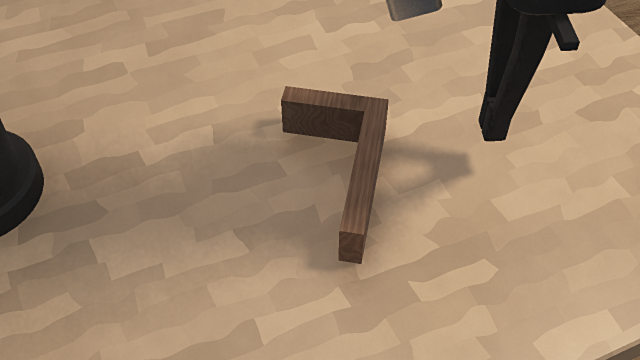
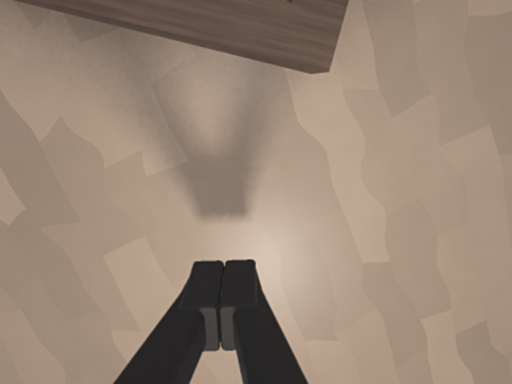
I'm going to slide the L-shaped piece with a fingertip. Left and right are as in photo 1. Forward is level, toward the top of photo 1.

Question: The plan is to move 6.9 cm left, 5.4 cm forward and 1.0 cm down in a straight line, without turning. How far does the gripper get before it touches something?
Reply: All the way
